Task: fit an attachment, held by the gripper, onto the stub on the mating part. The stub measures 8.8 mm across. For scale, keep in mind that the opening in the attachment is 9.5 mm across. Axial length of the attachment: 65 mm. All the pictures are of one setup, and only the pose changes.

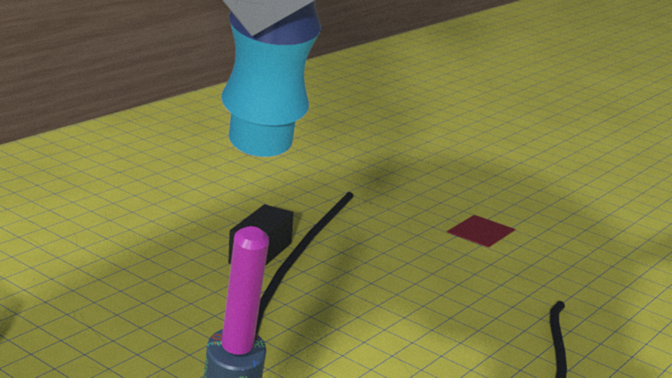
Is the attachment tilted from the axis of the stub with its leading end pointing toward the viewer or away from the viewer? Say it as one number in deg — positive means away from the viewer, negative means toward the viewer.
0
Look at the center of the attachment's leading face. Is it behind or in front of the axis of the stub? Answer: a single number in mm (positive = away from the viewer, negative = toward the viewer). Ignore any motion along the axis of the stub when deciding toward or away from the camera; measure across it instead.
+3
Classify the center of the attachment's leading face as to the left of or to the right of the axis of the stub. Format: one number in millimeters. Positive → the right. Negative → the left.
-1
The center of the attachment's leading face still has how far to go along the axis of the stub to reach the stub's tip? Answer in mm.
27 mm

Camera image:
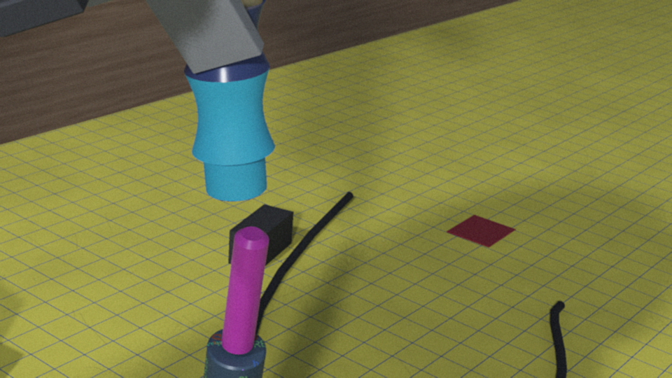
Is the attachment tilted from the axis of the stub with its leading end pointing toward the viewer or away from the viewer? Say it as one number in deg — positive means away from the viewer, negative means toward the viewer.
-12
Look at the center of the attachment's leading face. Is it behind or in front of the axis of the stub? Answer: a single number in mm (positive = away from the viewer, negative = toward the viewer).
+6
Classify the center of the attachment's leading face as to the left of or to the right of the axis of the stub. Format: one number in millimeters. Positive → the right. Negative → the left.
-5
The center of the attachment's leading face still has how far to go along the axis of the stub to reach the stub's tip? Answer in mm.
9 mm

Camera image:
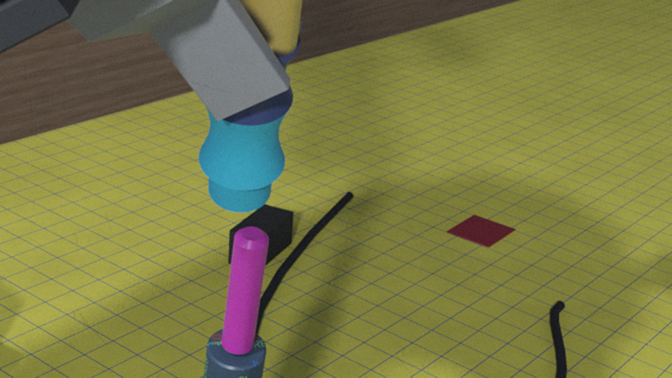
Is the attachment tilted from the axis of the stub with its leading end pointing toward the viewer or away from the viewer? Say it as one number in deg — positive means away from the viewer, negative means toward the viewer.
+10
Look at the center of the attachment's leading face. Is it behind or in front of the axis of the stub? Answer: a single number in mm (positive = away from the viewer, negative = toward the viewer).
0
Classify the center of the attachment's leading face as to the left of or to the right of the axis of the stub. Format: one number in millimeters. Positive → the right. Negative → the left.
-5
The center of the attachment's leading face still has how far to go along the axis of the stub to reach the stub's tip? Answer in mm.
13 mm

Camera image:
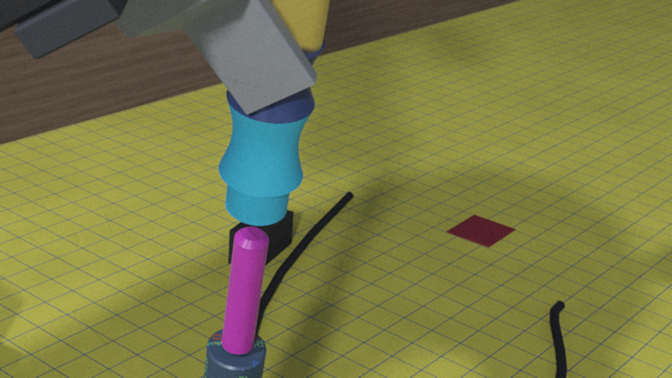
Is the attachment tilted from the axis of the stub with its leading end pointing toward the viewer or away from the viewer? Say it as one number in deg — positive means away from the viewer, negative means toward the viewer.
0
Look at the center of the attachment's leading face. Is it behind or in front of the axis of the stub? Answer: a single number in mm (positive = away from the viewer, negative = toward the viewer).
0
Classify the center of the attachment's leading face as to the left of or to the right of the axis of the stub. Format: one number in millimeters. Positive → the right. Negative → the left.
0
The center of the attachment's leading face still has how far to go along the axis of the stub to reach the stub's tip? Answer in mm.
9 mm

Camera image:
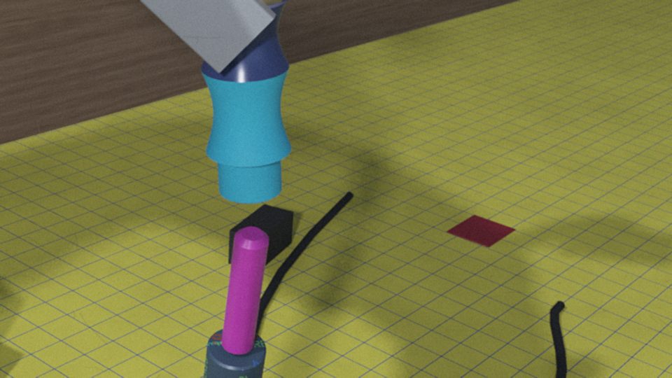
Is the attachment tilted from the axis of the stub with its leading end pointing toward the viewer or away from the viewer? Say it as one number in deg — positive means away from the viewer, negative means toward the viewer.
-11
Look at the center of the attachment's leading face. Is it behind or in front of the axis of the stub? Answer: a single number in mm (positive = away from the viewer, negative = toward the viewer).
0
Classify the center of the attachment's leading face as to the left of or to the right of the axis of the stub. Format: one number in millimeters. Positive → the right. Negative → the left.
-2
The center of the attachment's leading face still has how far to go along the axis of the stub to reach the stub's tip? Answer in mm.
14 mm

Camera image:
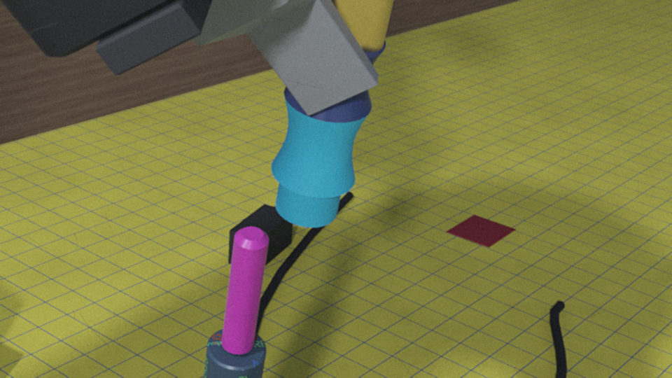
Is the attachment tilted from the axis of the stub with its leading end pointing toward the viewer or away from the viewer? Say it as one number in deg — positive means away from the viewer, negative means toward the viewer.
-2
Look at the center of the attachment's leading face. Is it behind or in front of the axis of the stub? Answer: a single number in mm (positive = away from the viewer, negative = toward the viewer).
-1
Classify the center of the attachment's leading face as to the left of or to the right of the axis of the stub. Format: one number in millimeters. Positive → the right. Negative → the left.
+12
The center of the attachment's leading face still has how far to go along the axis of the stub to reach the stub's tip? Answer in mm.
11 mm

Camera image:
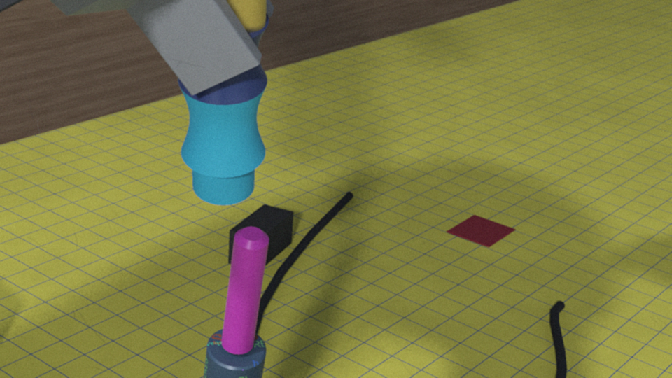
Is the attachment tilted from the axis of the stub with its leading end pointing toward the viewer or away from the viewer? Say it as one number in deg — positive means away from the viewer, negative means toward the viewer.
+2
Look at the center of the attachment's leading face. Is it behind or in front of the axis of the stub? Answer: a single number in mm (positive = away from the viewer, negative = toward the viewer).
+5
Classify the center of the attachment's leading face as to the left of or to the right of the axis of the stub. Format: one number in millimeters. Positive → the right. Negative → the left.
-9
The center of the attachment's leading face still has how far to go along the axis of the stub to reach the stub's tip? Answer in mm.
10 mm

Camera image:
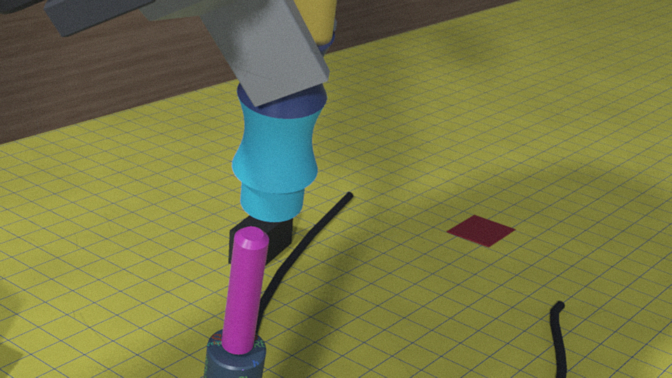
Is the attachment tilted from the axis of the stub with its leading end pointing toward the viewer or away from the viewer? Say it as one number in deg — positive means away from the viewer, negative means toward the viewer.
+1
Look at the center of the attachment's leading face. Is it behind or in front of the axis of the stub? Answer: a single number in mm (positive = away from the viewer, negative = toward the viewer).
-2
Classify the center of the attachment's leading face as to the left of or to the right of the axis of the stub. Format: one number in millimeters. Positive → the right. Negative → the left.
+4
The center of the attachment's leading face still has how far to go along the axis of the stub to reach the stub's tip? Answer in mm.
12 mm
